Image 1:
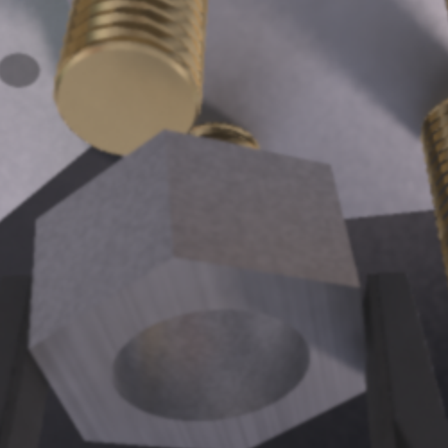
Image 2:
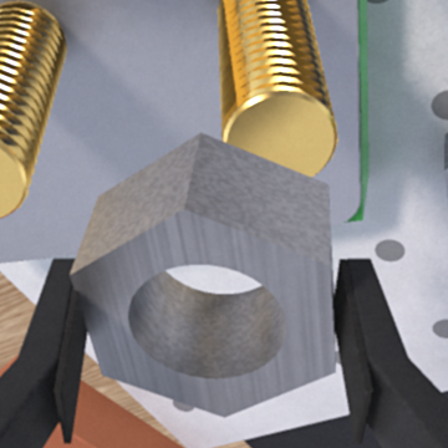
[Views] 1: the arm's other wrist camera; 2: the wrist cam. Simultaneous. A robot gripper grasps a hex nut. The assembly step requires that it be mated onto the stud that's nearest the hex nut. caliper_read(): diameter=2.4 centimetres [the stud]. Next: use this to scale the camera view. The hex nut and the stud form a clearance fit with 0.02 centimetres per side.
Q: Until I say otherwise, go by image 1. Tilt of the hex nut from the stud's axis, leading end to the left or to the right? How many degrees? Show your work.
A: Leading end at (200, 245)
20 mm back along its center line: (212, 366)
If it were straight, that would be at (193, 366)
The difference has a component of 18.3 px to the right
At about 8.12 px/mm, that's 18.3 / 8.12 = 2.3 mm
Its rear end leans asin(2.3 / 20) = 7° that way, so its leading end points to the left
Answer: Left, 7 degrees

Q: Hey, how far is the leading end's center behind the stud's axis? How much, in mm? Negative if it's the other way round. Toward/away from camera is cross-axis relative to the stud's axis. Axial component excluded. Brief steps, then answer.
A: Image 1: leading end at (200, 245), stud at (127, 105)
Image 2: leading end at (219, 241), stud at (280, 143)
Let g be the gap along the axis, d the offset away from image 1's camera, and s the offset to the right in image 1
s ≈ 12.6 mm
In image 1 it looks 17.2 mm out along the axis: 0.65 g + 0.76 d - 0.05 s = 17.2
In image 2 it looks 15.3 mm out along the axis: 0.55 g - 0.79 d - 0.27 s = 15.3
Solving: g = 30.4 mm, d = -2.5 mm
Answer: -2.5
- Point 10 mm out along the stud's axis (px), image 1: (121, 147)
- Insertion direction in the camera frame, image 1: [-0.02, -0.74, 0.68]
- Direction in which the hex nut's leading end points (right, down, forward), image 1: [-0.14, -0.74, 0.65]
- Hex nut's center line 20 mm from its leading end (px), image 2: (206, 323)
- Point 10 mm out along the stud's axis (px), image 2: (284, 171)
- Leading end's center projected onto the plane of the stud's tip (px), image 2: (216, 144)
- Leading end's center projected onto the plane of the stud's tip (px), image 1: (207, 103)
